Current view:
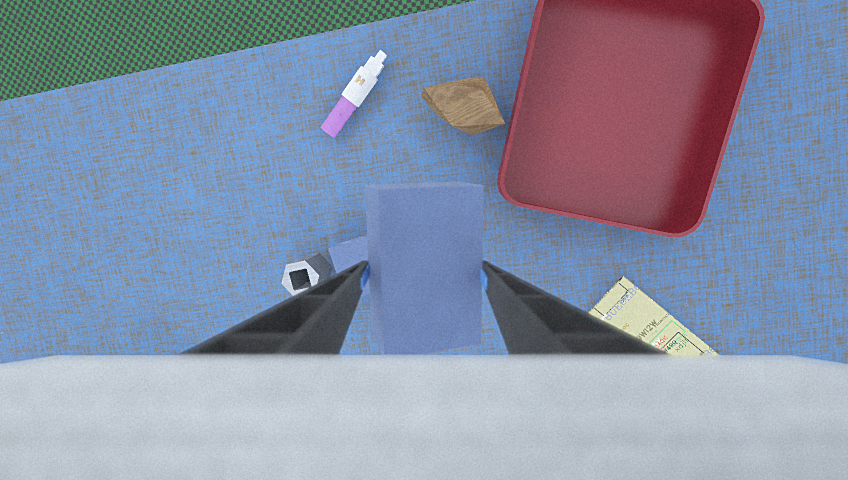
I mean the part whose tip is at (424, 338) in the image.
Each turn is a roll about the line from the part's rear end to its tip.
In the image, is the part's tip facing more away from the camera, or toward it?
Away
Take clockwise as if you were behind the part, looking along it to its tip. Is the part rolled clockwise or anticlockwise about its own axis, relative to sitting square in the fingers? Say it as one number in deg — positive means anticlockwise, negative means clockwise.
18.5
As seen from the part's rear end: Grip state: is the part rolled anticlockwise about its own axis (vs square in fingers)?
Yes
